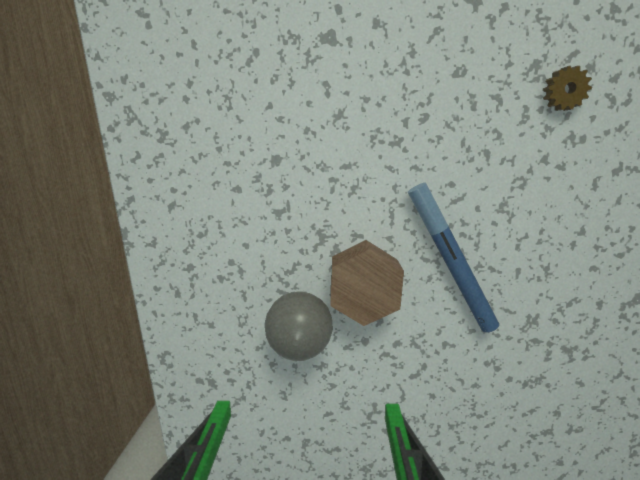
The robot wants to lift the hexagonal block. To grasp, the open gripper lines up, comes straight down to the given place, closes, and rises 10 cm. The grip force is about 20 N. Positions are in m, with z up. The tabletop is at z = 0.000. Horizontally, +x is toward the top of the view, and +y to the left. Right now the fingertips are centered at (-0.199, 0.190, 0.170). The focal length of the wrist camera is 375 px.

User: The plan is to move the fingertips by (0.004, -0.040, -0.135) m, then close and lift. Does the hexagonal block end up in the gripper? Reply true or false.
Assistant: false

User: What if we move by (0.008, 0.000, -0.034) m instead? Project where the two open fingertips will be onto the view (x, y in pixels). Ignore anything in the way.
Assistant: (247, 352) and (376, 354)

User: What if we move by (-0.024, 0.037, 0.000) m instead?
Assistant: (154, 451) and (301, 454)
